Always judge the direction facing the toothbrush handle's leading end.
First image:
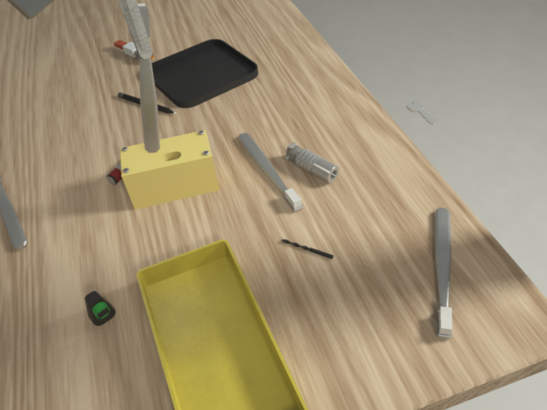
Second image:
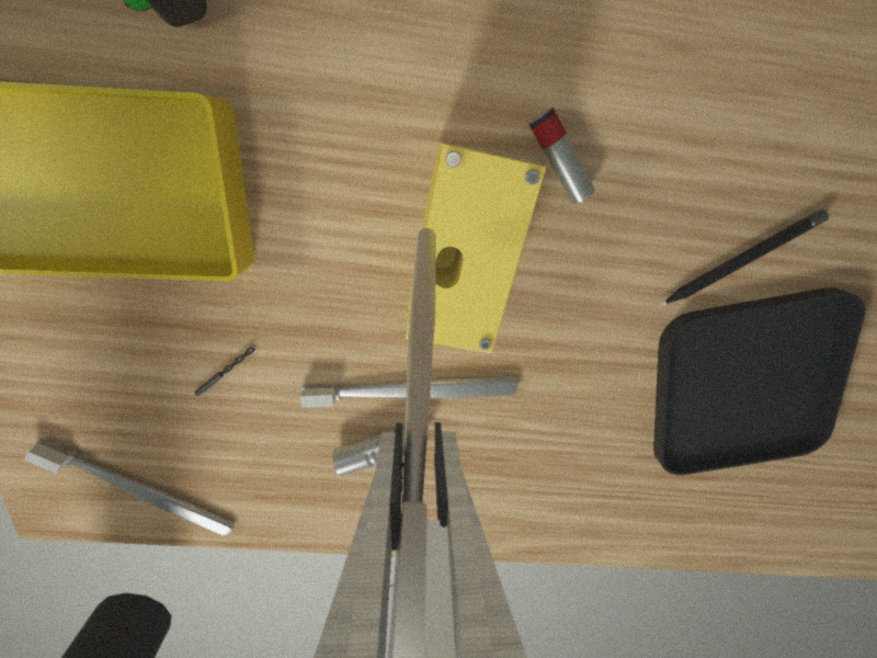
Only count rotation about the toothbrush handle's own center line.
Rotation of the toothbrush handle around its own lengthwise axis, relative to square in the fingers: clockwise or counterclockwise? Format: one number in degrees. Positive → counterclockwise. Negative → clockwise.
+7.6
